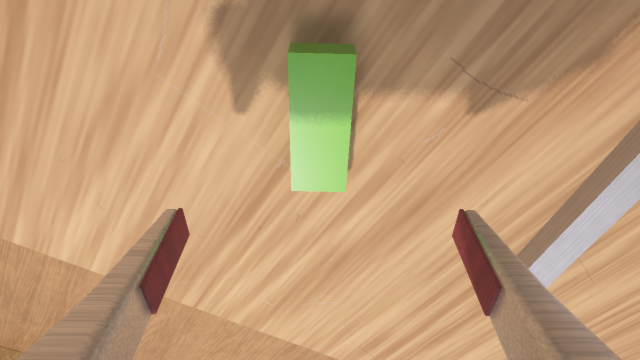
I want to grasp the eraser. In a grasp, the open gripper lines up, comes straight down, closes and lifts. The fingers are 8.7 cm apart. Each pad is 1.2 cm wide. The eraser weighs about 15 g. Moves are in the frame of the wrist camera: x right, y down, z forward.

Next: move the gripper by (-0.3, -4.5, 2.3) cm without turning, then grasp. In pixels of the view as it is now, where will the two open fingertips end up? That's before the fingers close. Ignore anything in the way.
(199, 97) and (424, 98)

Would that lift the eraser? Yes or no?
Yes
